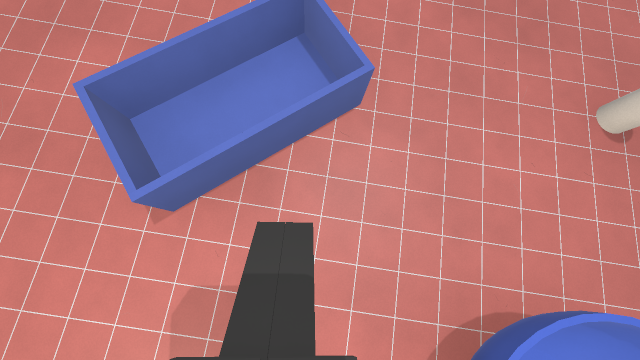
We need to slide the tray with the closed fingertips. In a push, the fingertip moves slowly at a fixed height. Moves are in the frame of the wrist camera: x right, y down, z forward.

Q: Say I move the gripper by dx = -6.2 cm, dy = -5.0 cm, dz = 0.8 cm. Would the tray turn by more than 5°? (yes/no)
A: yes
